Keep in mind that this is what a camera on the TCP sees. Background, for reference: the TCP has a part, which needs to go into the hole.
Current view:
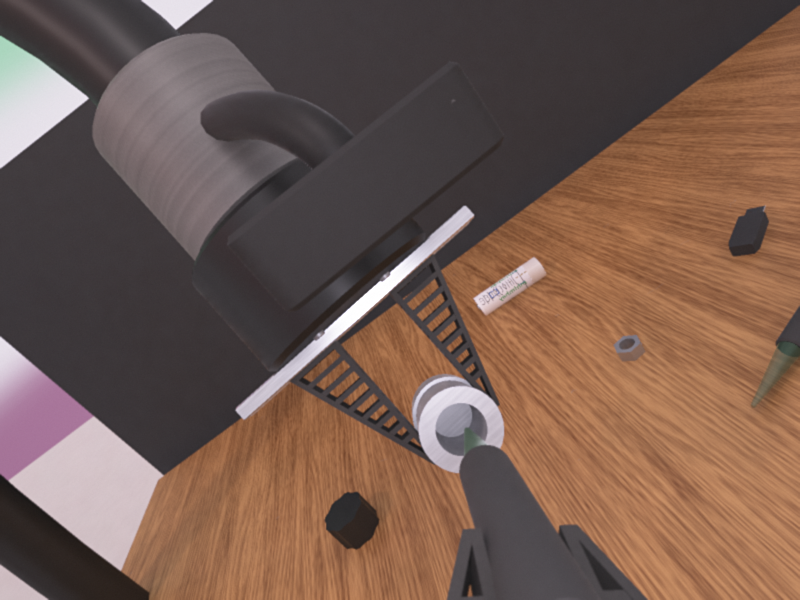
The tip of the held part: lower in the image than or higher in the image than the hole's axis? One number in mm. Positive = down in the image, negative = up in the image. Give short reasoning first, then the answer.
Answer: Tip at (467, 430), hole at (461, 429)
Gap along the axis ≈ 2.1 mm
Pushed straight in, it lands at (466, 429)
Its miss has a component of 0.2 px down in the image
Scale that way ≈ 2.97 px/mm
Offset = 0.2 / 2.97 = 0.1 mm
Answer: 0.1
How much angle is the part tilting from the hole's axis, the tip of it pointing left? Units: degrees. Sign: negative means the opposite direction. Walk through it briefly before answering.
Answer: Tip at (467, 430)
50 mm back along its center line: (490, 481)
If it were straight, that would be at (491, 460)
The difference has a component of 1.1 px left
At about 4.11 px/mm, that's 1.1 / 4.11 = 0.3 mm
Its rear end leans asin(0.3 / 50) = 0° that way
Answer: 0
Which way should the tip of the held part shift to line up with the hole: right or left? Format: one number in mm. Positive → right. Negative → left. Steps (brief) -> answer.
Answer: Tip at (467, 430), hole at (461, 429)
Gap along the axis ≈ 2.1 mm
Pushed straight in, it lands at (466, 429)
Its miss has a component of 5.1 px right
Scale that way ≈ 2.91 px/mm
Offset = 5.1 / 2.91 = 1.8 mm
Answer: -1.8
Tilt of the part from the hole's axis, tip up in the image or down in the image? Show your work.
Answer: Tip at (467, 430)
50 mm back along its center line: (490, 481)
If it were straight, that would be at (491, 460)
The difference has a component of 21.8 px down in the image
At about 4.23 px/mm, that's 21.8 / 4.23 = 5.2 mm
Its rear end leans asin(5.2 / 50) = 6° that way, so its tip points up in the image
Answer: Up
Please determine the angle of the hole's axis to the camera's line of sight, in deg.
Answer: 10°
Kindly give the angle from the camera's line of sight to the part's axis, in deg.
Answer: 15°
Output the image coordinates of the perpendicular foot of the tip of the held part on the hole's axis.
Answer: (462, 430)
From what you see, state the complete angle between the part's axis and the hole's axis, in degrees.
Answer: 6°
